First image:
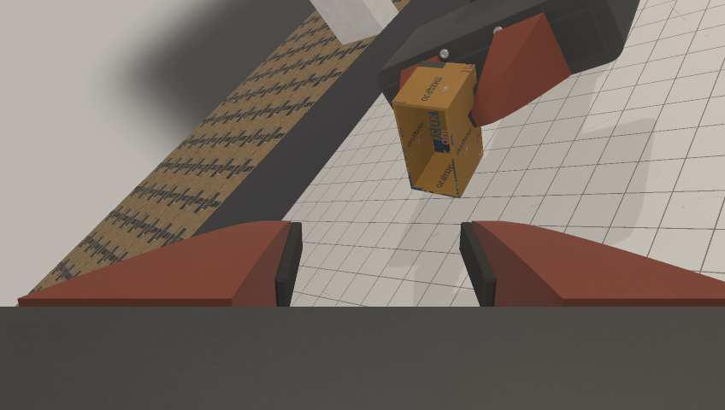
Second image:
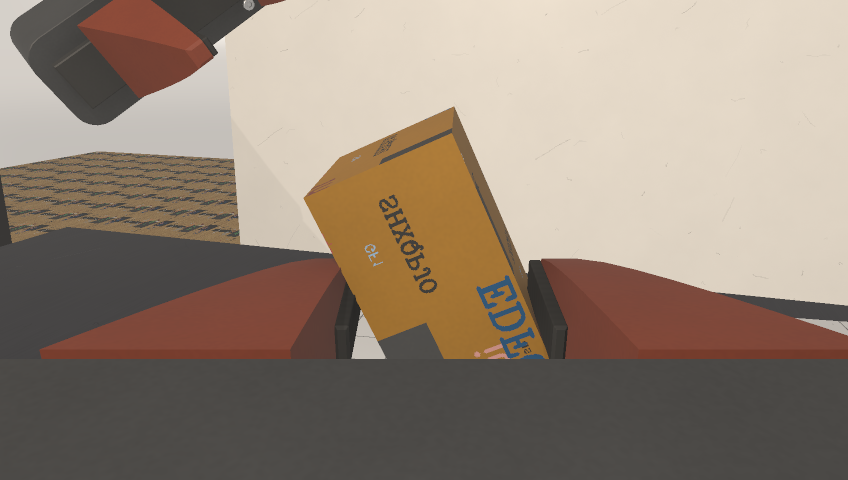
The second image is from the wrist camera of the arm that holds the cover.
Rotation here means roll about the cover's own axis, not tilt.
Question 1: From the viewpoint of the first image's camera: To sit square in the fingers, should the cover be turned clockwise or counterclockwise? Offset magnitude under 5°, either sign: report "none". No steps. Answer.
Counterclockwise
